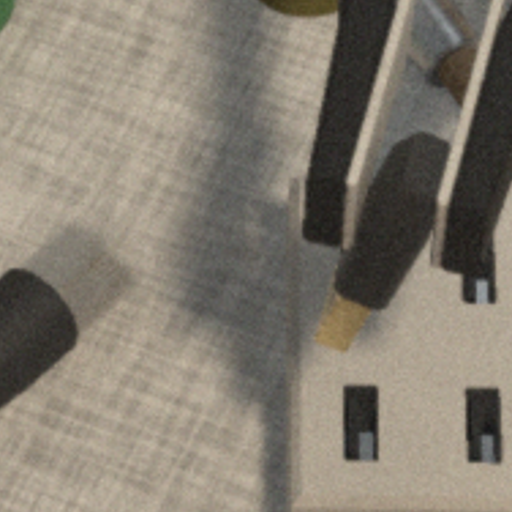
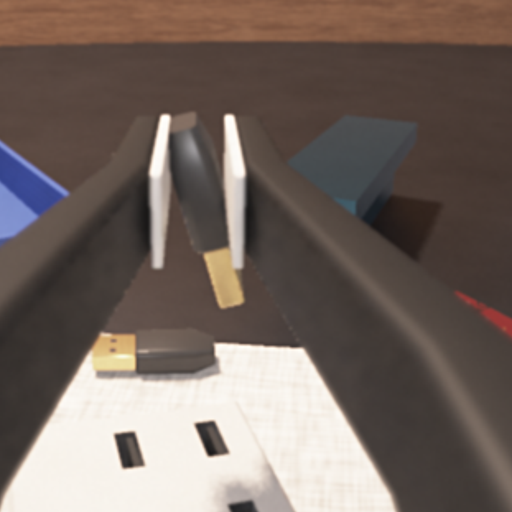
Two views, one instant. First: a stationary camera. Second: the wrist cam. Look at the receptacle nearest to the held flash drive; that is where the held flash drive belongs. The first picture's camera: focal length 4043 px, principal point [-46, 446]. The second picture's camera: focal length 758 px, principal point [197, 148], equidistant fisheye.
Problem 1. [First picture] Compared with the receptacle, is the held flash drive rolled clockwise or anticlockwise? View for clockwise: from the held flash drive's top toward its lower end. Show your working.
Across its lower end, its midline runs from [323, 306] to [355, 319]
Matched to the receptacle, that would run from [322, 310] to [355, 315]
So it's rolled about 14° clockwise
So: Clockwise

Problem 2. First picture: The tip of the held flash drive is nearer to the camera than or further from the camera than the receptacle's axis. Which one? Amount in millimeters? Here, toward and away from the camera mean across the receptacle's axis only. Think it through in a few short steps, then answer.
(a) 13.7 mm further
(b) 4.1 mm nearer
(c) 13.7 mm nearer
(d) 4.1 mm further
The first picture: lower end at [339, 313], receptacle at [360, 422]
The second picture: lower end at [231, 289], receptacle at [211, 438]
Let g be the gap along the axis, d the offset away from the first picture's camera, and s the offset to the right in the first picture
s ≈ -4.2 mm
In the first picture it looks 13.8 mm out along the axis: 0.55 g + 0.84 d + 0.01 s = 13.8
In the second picture it looks 27.8 mm out along the axis: 0.79 g - 0.6 d - 0.11 s = 27.8
Solving: g = 31.5 mm, d = -4.1 mm
So: b

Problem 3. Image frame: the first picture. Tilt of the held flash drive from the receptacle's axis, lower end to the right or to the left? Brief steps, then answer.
Lower end at [339, 313]
30 mm back along its center line: [416, 182]
If it were straight, that would be at [351, 174]
The difference has a component of 65.8 px to the right
At about 8.14 px/mm, that's 65.8 / 8.14 = 8.1 mm
Its top leans asin(8.1 / 30) = 16° that way, so its lower end points to the left
So: Left
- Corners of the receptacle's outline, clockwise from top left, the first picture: [342, 384], [377, 385], [379, 461], [343, 460]
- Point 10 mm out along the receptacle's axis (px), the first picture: [364, 382]
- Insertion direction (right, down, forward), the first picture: [0.03, 0.54, 0.84]
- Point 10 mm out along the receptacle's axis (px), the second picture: [211, 397]
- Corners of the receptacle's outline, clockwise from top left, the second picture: [192, 422], [215, 419], [231, 454], [207, 458]
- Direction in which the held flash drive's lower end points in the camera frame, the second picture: [0.26, 0.91, 0.31]
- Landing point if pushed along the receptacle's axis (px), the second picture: [228, 424]
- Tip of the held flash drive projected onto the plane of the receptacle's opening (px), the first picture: [327, 444]

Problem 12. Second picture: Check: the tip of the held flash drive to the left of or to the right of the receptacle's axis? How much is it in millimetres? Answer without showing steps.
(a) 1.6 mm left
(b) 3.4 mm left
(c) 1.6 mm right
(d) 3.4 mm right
d

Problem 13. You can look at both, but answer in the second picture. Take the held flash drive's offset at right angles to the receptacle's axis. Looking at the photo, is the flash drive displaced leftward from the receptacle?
No

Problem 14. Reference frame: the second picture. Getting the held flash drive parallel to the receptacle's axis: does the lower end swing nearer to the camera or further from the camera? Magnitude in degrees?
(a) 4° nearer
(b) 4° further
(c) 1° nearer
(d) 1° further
a

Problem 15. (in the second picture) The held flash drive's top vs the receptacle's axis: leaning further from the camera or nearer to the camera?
Nearer

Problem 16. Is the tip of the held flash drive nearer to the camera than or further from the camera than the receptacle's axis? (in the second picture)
Further
